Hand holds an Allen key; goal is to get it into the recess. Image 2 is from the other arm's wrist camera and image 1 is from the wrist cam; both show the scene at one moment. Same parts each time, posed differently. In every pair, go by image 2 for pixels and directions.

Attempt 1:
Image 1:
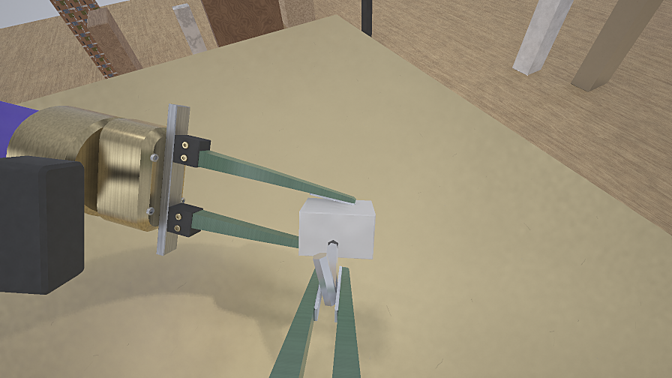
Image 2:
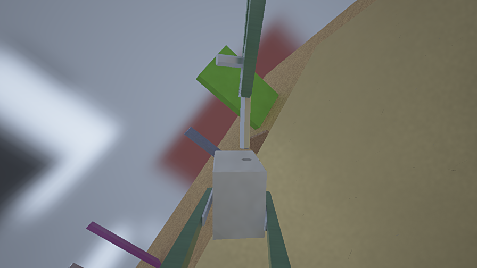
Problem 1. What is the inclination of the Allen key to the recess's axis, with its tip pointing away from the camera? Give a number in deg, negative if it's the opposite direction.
-2
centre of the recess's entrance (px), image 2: (246, 159)
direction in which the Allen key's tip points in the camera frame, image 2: [-0.02, 0.99, 0.10]

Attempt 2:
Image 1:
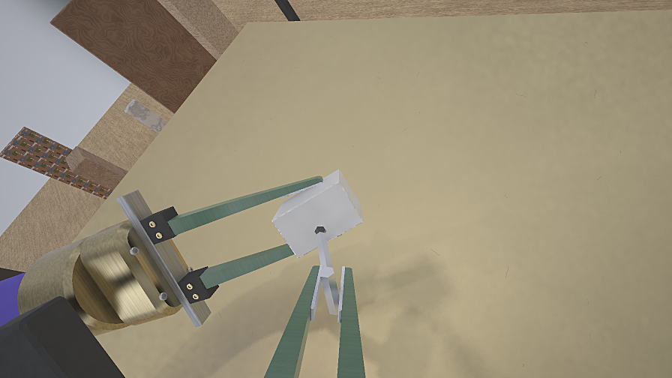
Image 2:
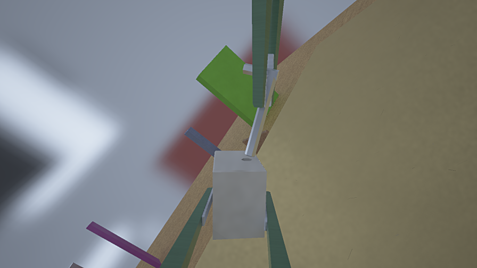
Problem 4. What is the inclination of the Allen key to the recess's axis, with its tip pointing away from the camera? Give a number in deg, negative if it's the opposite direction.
-5
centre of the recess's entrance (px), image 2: (246, 159)
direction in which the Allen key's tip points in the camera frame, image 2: [-0.27, 0.96, 0.07]
